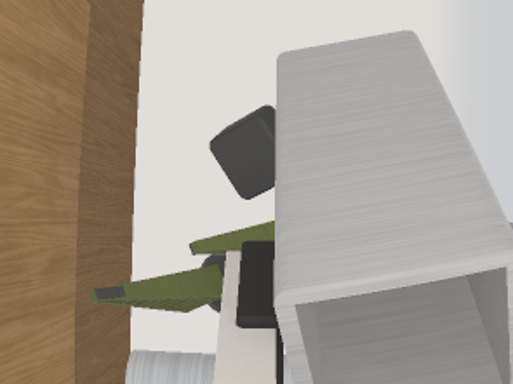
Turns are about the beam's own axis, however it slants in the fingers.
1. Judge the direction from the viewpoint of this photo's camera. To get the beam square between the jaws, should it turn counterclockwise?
no

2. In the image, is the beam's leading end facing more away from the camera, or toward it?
away

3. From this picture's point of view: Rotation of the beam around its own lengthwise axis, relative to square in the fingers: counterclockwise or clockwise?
counterclockwise

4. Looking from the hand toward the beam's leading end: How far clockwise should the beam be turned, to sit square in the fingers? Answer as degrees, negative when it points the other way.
10.7

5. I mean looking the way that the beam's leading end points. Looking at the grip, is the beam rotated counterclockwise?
yes
